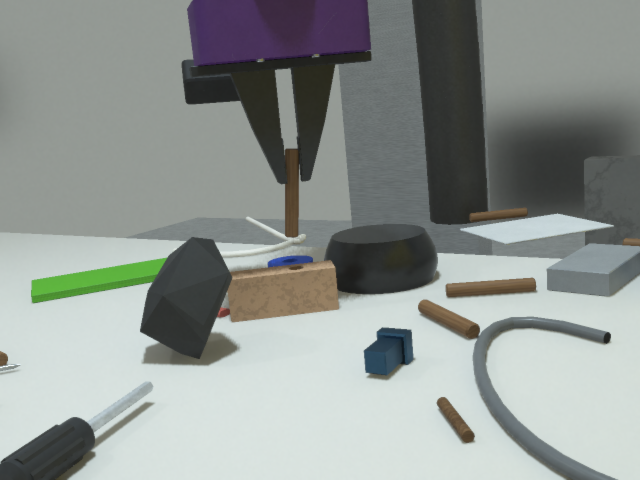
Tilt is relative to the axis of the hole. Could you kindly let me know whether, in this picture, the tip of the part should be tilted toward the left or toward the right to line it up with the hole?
The tip should be tilted toward the right.
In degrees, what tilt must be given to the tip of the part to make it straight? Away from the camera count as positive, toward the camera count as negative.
+4°
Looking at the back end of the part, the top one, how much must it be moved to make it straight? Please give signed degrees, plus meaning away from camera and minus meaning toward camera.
-4°
